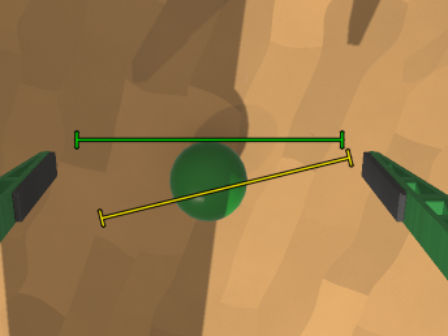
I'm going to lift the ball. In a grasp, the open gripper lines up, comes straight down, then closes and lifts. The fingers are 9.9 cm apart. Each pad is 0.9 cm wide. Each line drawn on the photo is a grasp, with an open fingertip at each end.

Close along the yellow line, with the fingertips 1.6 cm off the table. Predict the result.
It's held firmly, and lifts cleanly.
